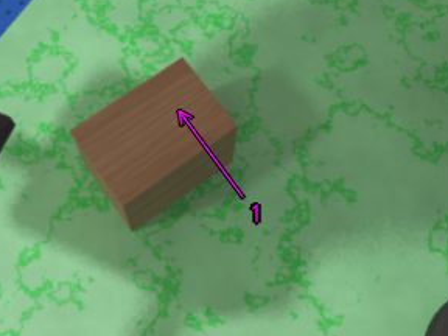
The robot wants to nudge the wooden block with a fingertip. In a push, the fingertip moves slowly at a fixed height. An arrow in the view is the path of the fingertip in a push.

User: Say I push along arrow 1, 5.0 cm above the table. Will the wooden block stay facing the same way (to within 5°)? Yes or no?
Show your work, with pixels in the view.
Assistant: The push goes from [242, 197] to [179, 111].
In the view, it goes mostly up.
The center of mass is at [156, 147]. Projected to the push's height, it's at [154, 135].
The push's line passes right of the center of mass.
Pushing up, right of the center of mass, turns it counterclockwise.
Answer: No
